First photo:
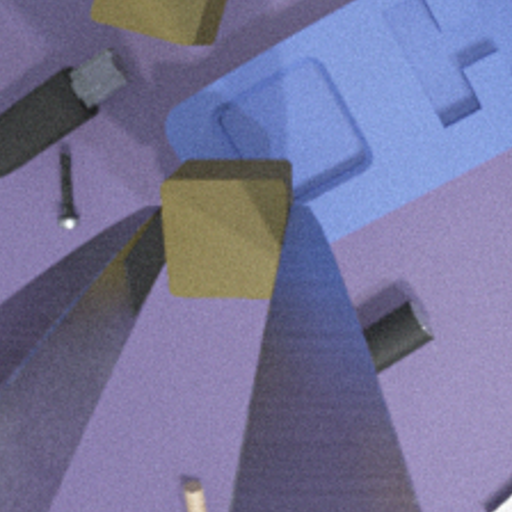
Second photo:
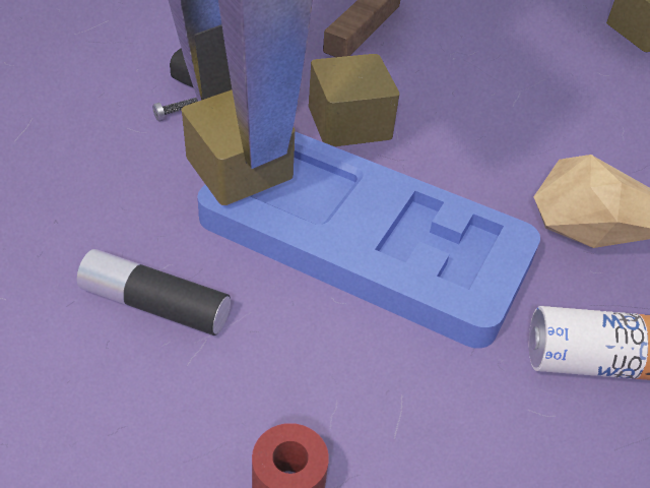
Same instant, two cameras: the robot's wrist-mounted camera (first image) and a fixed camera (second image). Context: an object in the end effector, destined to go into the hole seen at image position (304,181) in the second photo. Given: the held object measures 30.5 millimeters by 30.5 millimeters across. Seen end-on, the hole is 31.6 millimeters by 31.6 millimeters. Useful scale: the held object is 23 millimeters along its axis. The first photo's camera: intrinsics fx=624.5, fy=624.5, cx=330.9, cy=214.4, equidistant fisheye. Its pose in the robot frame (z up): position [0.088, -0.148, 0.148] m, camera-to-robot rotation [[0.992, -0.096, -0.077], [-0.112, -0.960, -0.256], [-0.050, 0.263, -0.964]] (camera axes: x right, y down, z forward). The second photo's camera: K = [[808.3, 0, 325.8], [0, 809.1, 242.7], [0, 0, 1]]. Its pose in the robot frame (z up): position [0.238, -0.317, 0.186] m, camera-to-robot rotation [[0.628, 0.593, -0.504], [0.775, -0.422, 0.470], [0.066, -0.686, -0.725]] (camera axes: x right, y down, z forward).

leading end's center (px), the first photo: [238, 212]
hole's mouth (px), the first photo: [290, 138]
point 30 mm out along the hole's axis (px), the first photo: [275, 157]
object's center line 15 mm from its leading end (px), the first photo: [230, 230]
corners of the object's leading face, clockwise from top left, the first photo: [181, 159], [292, 158], [294, 264], [188, 263]
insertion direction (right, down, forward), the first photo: [0.05, -0.26, 0.96]
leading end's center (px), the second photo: [239, 166]
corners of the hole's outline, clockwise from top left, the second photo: [288, 144], [360, 172], [321, 222], [246, 190]
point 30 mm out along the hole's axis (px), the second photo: [308, 117]
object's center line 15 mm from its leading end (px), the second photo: [238, 136]
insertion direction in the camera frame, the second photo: [-0.07, 0.69, 0.72]
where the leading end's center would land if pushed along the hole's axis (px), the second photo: [239, 175]
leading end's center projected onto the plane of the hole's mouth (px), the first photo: [241, 208]
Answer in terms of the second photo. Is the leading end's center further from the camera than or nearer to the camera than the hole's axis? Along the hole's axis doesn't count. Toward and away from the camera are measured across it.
further
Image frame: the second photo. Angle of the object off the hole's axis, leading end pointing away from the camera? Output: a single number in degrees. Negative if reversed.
4
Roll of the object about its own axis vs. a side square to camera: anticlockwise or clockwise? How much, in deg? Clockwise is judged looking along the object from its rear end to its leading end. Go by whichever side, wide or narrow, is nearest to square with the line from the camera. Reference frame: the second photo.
27° anticlockwise
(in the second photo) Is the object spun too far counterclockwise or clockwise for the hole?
Clockwise
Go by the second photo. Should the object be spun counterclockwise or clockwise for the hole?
Counterclockwise
